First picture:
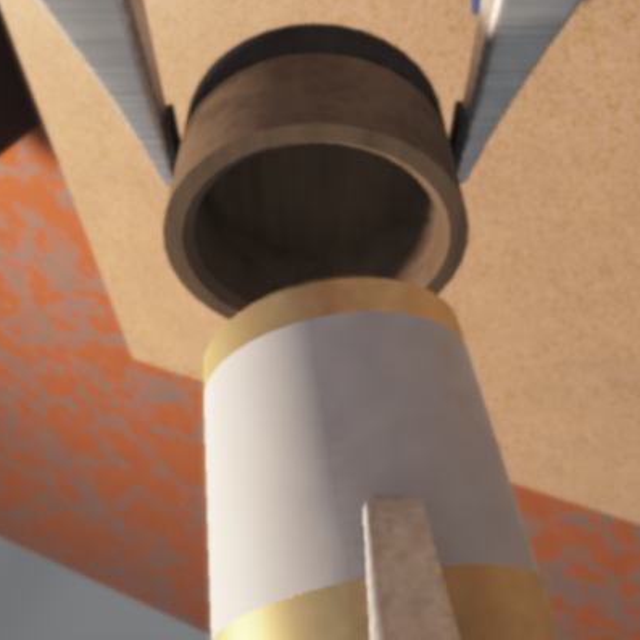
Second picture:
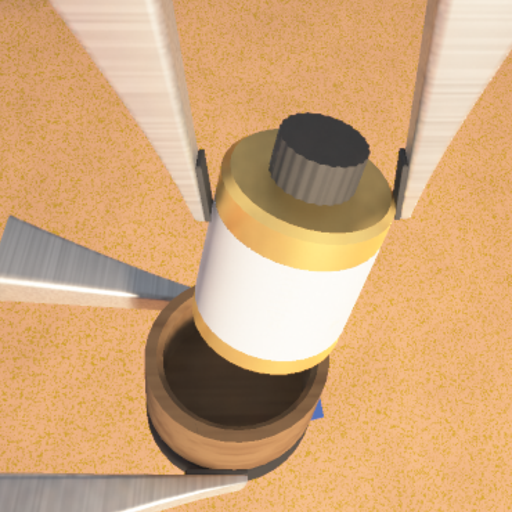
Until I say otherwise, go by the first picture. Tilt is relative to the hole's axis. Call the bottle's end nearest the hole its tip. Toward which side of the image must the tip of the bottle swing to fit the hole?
Right
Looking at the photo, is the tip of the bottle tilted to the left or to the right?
To the left.
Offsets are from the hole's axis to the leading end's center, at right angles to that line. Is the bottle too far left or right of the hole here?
right
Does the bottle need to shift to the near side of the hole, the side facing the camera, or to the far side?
near
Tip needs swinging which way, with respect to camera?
Away from the camera.
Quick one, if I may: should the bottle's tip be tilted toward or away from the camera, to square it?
Away
